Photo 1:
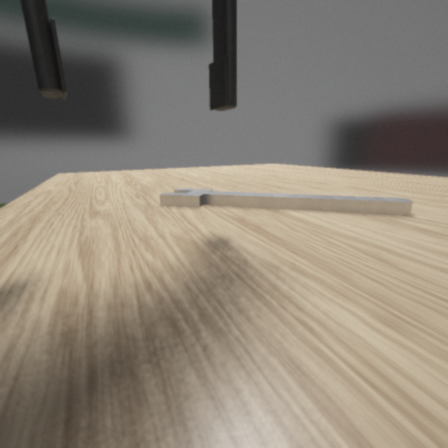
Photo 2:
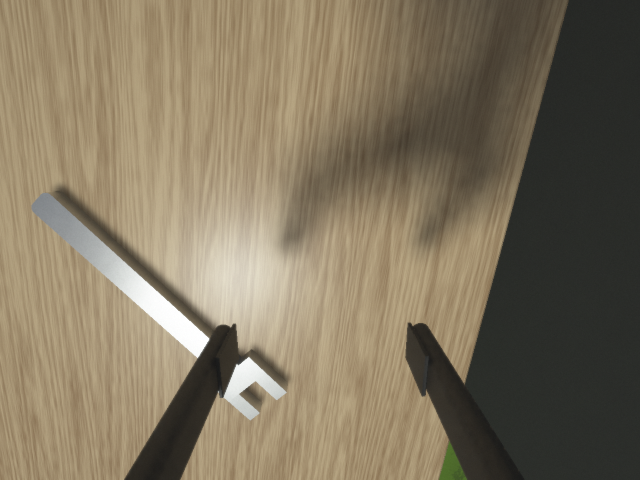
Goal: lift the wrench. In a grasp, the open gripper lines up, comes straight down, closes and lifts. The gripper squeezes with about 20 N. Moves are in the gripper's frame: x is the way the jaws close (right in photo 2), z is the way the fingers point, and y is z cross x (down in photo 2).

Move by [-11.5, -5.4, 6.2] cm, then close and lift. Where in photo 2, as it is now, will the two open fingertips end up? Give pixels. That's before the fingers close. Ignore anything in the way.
[50, 192] and [173, 191]

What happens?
A finger hits the wrench on the way in.

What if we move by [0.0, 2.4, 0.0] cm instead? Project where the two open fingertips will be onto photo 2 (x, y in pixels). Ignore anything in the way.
[242, 390] and [402, 389]

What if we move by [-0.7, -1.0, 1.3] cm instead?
[227, 303] and [383, 302]

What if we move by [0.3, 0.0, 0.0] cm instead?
[244, 341] and [412, 339]

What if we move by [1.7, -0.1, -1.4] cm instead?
[274, 359] and [463, 358]

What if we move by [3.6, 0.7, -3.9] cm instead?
[328, 436] and [564, 435]

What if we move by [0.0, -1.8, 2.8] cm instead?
[249, 274] and [393, 273]
